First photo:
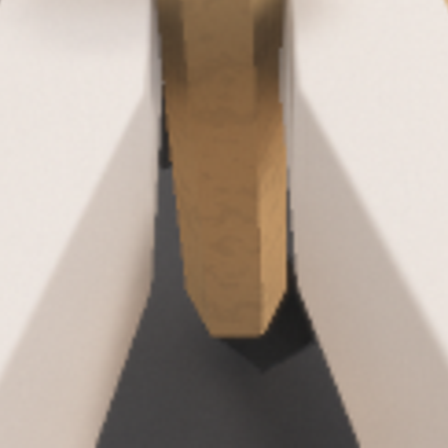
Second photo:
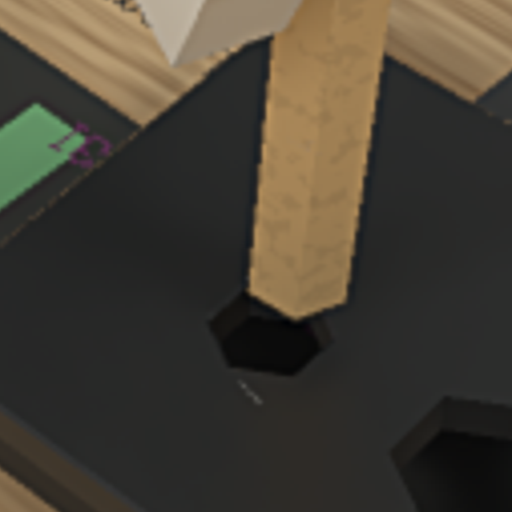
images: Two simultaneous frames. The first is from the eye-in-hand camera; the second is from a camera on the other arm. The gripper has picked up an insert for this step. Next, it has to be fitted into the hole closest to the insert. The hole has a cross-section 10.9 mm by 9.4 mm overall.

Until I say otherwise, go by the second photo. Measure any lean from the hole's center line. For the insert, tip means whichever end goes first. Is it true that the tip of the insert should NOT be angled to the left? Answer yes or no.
yes
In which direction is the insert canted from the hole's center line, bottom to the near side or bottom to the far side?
far side
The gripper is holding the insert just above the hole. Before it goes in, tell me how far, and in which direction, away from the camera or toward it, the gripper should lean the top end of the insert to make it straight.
3 degrees, away from the camera
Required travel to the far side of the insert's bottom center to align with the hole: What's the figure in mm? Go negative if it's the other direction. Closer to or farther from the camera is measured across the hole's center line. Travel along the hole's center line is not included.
-2
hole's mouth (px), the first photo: (264, 304)
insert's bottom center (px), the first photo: (236, 288)
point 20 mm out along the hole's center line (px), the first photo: (268, 220)
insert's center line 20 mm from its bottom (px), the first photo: (229, 179)
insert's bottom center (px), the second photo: (298, 274)
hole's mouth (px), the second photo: (271, 327)
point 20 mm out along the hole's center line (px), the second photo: (272, 172)
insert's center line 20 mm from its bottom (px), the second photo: (317, 124)
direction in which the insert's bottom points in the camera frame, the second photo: [0.02, 0.62, 0.78]
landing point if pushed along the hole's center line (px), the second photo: (297, 314)
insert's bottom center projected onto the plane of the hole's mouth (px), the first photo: (236, 309)
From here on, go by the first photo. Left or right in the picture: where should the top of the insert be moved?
Right
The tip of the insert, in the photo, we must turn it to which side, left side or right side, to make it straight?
left
